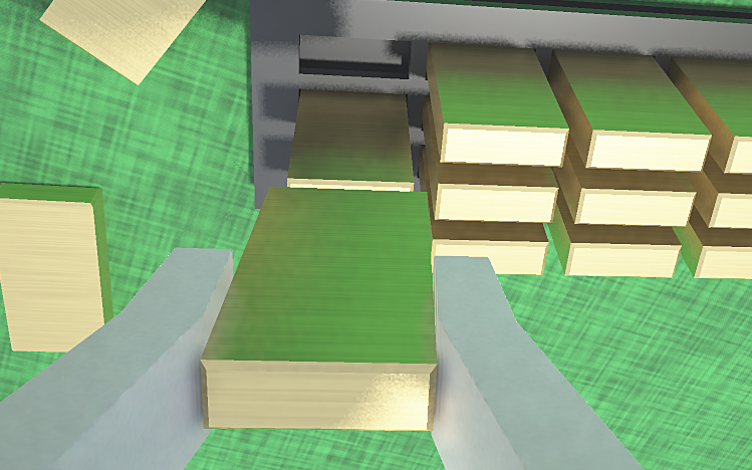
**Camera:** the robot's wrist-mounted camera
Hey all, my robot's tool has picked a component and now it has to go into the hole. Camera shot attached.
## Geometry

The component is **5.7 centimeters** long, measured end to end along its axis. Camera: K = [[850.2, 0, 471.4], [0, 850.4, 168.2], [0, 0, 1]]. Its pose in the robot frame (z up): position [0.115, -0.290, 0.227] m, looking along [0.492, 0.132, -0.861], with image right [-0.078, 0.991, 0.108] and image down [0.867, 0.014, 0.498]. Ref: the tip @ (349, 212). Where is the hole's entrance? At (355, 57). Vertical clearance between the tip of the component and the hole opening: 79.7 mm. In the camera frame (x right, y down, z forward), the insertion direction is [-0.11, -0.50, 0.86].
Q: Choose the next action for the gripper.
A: Swing the component's rear end 3° to the right and 9° away from the viewer, pivoting on its tip. Move the component 2.3 mm away from the viewer. Then guide it straight in.
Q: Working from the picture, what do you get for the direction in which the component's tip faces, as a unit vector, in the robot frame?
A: [0.16, 0.05, -0.99]
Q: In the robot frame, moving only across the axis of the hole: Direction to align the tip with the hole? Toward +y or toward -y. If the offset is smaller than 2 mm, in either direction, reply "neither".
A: neither
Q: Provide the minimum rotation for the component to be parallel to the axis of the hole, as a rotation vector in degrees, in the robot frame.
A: [-3, 9, 0]
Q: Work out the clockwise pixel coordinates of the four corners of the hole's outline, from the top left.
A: (298, 34), (411, 41), (408, 79), (298, 73)
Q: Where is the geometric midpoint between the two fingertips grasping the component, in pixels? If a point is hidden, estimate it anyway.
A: (333, 306)
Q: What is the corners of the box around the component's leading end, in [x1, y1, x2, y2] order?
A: [275, 189, 422, 234]
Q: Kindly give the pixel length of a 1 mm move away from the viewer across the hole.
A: 3.5
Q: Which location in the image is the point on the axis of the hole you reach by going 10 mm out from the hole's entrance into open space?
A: (354, 72)
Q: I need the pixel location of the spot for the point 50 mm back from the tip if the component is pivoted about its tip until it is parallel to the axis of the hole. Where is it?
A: (342, 414)
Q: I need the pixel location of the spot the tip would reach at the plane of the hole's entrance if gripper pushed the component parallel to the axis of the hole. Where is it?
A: (353, 49)
